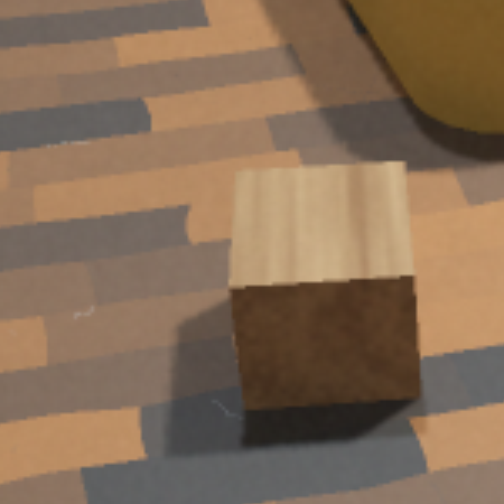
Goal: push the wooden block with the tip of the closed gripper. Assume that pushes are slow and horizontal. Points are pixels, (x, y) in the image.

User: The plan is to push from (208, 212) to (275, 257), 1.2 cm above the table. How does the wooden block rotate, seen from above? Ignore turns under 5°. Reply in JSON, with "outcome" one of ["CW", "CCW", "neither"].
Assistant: {"outcome": "neither"}

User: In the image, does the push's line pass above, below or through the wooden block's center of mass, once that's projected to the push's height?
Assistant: Through it

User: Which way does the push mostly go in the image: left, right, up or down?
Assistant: right
